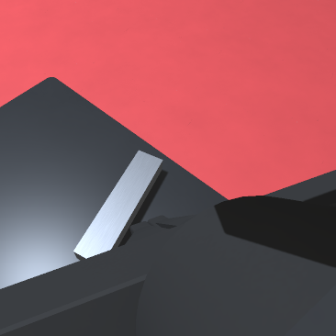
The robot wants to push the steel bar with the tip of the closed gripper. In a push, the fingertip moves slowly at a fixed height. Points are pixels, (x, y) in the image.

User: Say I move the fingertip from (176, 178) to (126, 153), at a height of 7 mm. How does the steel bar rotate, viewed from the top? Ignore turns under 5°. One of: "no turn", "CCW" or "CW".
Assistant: CCW
